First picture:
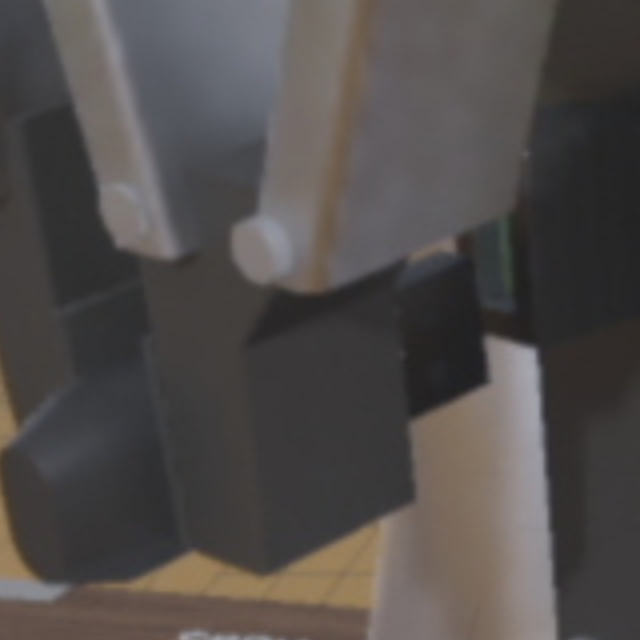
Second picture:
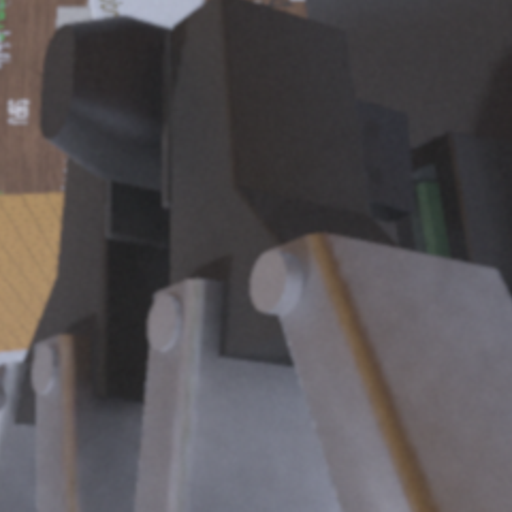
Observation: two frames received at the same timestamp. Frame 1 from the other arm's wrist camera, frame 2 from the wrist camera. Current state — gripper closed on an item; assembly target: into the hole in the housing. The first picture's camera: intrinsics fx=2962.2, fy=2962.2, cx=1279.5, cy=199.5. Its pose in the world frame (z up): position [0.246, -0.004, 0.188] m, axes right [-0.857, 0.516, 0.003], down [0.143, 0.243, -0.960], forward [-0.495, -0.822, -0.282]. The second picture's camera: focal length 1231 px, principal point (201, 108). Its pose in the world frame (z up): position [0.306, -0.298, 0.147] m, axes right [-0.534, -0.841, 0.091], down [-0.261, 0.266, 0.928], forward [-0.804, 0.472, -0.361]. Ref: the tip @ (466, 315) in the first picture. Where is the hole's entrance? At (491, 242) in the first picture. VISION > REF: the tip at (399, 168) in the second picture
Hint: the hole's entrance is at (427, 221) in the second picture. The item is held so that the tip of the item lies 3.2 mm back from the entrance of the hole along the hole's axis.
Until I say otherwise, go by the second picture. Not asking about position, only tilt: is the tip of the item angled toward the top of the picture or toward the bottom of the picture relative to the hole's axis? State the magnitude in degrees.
down, 4°

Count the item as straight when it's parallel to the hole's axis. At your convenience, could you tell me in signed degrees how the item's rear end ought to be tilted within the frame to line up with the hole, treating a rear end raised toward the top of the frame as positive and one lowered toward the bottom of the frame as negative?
-4°

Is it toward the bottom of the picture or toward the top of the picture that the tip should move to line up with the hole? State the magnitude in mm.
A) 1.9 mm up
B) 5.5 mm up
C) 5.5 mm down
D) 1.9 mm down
C

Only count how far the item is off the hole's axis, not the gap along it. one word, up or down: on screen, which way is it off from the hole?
up

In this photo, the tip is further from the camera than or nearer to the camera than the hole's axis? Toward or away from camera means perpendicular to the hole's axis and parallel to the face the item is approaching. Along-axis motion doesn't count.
further

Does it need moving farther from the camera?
No.

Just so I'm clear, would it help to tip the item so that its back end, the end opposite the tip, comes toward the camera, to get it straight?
Yes

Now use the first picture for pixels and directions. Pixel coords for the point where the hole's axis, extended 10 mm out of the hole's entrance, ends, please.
(396, 270)

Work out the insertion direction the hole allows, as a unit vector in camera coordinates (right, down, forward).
[0.59, -0.23, 0.77]

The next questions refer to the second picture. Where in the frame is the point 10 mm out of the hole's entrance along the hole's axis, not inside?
(361, 213)

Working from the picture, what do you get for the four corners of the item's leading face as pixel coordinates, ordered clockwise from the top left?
(383, 125), (409, 112), (416, 213), (389, 224)

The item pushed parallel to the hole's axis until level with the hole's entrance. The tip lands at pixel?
(419, 171)

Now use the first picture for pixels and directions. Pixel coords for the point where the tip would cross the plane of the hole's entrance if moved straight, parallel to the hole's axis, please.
(495, 306)
